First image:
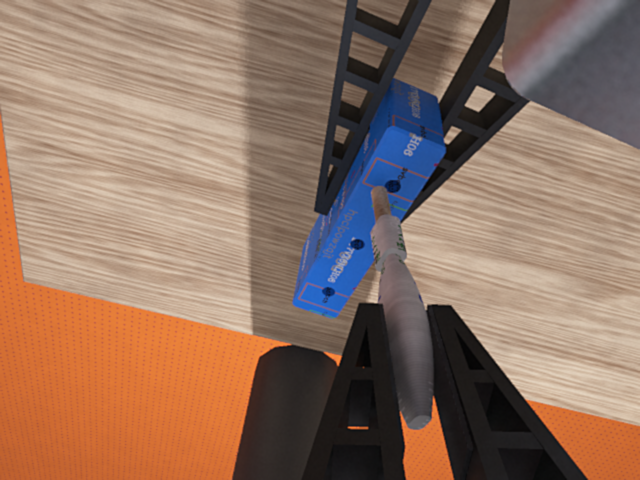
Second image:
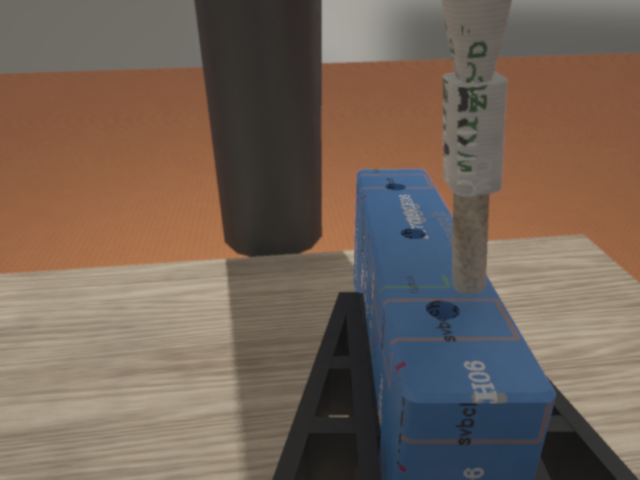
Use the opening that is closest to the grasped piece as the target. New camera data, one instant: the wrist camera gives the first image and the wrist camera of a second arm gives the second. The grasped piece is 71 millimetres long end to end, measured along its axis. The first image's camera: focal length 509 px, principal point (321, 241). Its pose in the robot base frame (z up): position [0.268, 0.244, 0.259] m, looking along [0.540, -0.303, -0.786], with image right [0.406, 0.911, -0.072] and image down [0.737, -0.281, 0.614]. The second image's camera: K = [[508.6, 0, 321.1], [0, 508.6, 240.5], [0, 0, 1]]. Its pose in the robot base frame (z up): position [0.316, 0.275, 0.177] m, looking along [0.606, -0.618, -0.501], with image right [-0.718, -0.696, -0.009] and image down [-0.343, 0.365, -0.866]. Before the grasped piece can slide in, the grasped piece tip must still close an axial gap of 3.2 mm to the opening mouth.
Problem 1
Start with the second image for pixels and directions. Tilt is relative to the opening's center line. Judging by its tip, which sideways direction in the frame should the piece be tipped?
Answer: Left
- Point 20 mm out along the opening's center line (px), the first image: (392, 231)
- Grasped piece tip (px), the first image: (378, 191)
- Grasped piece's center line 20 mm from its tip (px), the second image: (472, 148)
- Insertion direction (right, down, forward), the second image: [0.00, 0.90, 0.44]

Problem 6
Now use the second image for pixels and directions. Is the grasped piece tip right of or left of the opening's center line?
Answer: Right
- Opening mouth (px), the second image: (442, 309)

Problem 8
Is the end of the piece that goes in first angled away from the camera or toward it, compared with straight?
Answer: away

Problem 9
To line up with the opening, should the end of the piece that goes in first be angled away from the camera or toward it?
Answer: toward
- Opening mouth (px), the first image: (392, 186)
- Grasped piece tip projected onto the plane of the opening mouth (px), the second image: (466, 304)

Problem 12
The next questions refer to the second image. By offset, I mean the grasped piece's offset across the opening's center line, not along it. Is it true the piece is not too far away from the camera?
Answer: No

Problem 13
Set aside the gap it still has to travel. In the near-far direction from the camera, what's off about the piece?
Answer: It's too far from the camera.
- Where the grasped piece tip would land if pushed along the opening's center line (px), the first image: (379, 185)
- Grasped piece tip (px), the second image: (469, 285)
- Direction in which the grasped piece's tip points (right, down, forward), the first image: [-0.02, -0.67, 0.74]
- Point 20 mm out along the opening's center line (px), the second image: (459, 174)

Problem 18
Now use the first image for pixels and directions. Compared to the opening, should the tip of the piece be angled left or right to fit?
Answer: Right.

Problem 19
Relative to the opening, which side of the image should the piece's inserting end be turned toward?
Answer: Right
